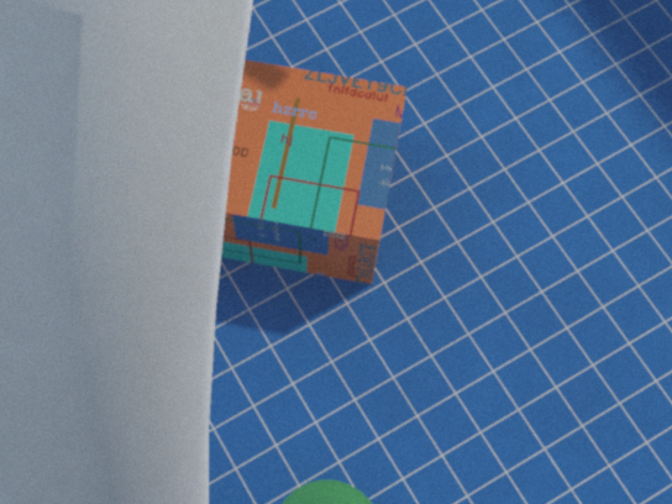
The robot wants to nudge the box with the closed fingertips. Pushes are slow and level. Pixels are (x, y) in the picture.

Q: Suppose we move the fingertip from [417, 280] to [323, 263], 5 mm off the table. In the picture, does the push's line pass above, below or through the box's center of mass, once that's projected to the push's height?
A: Below it

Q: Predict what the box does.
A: It slides, and turns clockwise by about 30° (seen from above).
